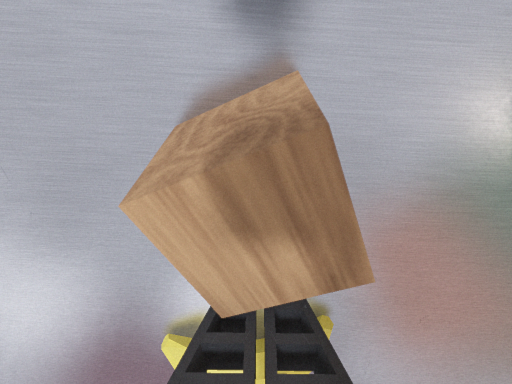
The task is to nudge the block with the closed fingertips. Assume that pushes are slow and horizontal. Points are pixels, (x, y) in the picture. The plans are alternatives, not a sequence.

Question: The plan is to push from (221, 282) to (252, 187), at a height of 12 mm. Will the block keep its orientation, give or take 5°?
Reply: No.

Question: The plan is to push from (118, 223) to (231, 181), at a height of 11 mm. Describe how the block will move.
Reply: It slides along with almost no turn.

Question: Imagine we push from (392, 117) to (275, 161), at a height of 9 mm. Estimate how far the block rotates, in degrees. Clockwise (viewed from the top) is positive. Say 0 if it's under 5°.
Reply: 0
